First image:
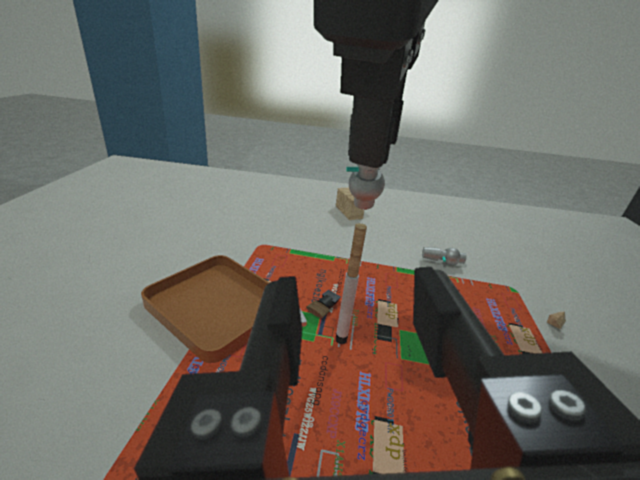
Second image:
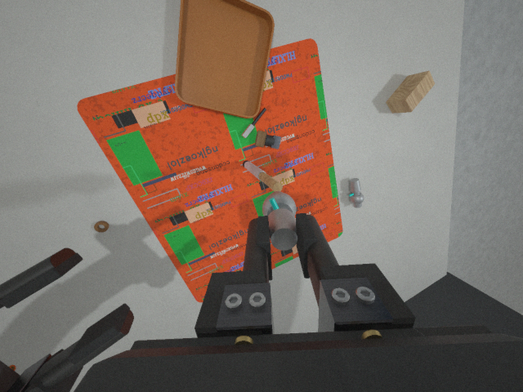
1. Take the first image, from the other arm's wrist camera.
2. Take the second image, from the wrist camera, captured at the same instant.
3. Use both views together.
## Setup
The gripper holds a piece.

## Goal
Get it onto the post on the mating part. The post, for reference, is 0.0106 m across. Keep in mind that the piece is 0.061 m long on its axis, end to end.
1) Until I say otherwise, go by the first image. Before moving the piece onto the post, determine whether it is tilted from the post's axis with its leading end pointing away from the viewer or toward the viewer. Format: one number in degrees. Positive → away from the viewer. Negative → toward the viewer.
18
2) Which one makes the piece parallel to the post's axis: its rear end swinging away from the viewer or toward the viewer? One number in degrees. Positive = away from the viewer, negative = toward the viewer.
18
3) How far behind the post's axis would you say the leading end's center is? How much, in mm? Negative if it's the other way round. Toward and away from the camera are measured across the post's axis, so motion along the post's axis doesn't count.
-11.1
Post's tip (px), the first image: [361, 226]
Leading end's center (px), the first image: [364, 203]
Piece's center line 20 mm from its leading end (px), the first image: [366, 182]
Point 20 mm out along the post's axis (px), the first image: [364, 204]
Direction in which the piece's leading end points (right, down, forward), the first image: [0.00, 0.67, 0.74]
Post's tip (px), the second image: [277, 187]
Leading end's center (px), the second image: [277, 199]
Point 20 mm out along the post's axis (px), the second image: [285, 193]
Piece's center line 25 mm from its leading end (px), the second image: [279, 212]
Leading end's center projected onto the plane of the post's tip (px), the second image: [267, 190]
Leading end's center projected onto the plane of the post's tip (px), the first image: [359, 231]
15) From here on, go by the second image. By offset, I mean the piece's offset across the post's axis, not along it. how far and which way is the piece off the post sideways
10.9 mm left
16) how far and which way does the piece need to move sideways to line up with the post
10.9 mm right
